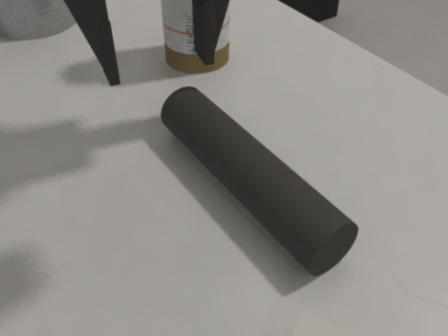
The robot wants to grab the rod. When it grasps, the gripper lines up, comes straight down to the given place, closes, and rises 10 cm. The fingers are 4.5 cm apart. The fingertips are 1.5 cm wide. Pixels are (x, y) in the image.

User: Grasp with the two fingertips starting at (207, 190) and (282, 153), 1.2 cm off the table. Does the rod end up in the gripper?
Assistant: Yes.
